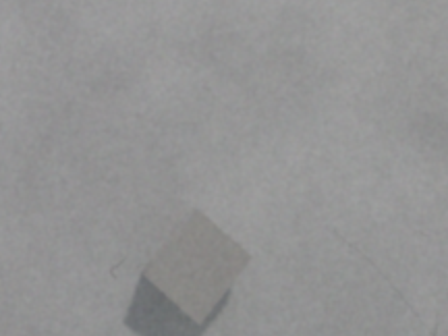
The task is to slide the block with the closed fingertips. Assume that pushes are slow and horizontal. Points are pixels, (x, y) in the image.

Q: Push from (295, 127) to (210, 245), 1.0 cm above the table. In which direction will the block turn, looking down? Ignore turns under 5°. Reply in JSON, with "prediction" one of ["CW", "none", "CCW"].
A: {"prediction": "none"}
